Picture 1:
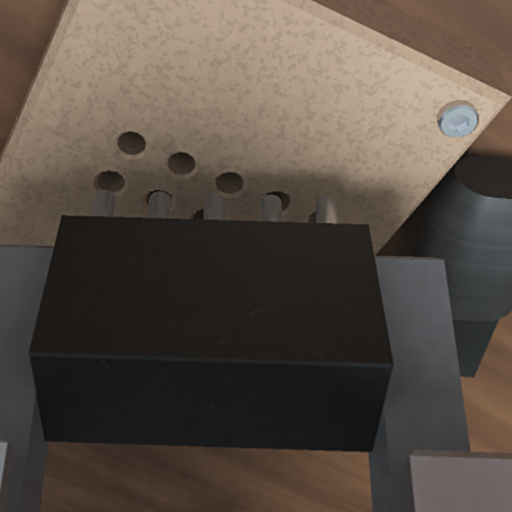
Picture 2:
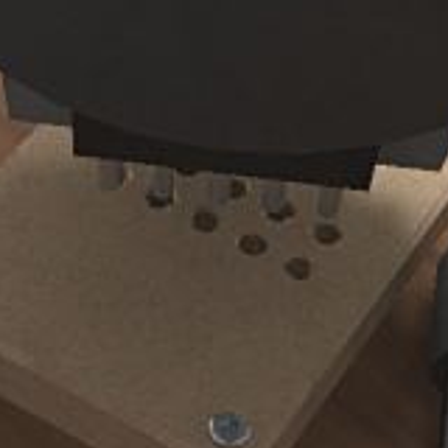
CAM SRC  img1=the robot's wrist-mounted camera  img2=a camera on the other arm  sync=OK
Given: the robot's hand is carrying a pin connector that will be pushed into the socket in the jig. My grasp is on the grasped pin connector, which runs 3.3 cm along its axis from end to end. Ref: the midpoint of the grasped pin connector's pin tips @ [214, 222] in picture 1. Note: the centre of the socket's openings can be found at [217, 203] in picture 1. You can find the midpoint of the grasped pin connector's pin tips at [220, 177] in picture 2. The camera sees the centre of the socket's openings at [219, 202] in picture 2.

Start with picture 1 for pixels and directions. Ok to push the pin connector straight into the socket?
Not yet. Turn the pin connector 25° clockwise, as seen from its back end. Then slide it straight in.
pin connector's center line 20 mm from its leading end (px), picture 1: [211, 323]
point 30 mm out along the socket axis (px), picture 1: [213, 356]
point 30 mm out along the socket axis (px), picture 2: [240, 37]
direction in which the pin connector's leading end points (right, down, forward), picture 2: [-0.04, 0.50, 0.87]
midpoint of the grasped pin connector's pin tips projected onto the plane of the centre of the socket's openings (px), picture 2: [217, 200]
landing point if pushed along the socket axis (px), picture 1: [215, 201]
